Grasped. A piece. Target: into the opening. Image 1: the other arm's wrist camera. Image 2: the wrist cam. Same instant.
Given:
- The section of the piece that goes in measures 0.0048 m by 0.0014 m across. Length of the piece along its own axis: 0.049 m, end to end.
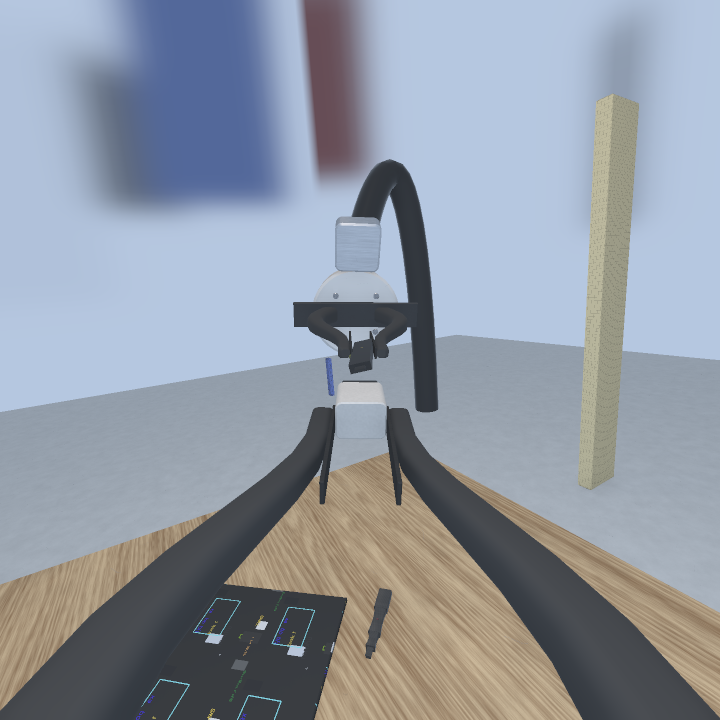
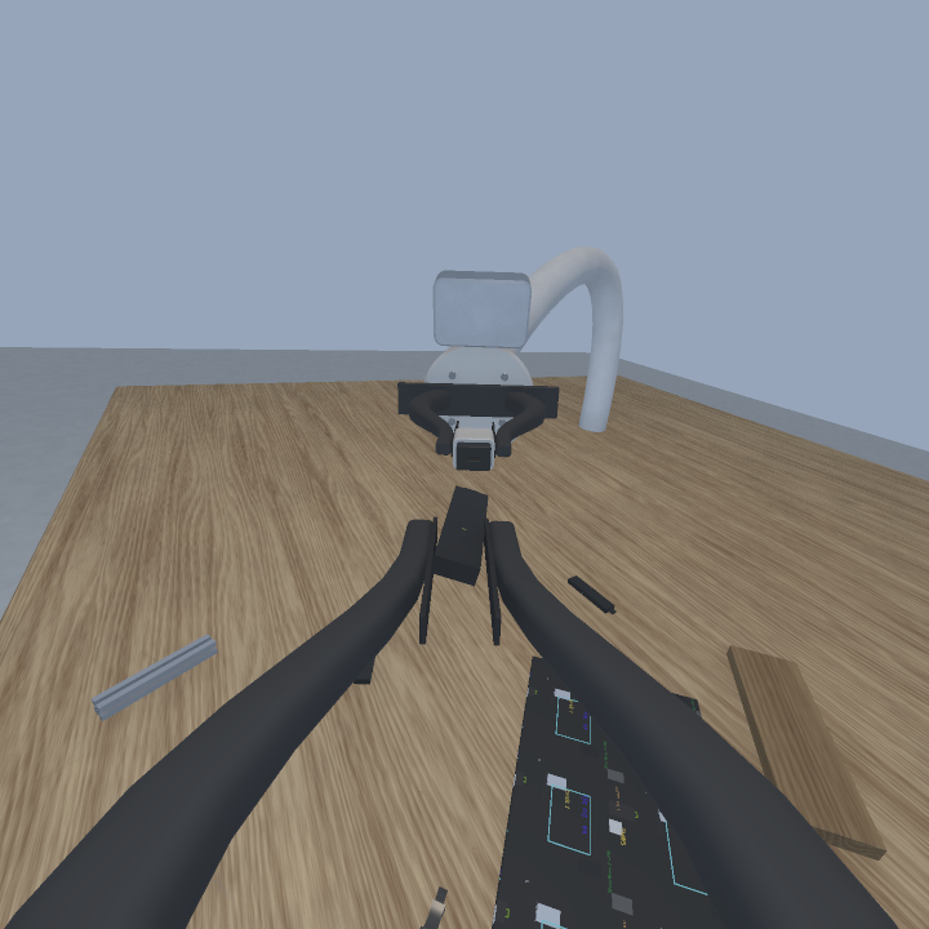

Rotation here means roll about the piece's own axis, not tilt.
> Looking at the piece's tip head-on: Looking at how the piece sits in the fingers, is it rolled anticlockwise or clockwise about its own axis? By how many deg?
anticlockwise, 14.9°

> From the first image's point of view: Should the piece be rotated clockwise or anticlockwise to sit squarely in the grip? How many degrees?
clockwise, 14.9°

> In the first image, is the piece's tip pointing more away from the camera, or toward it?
toward
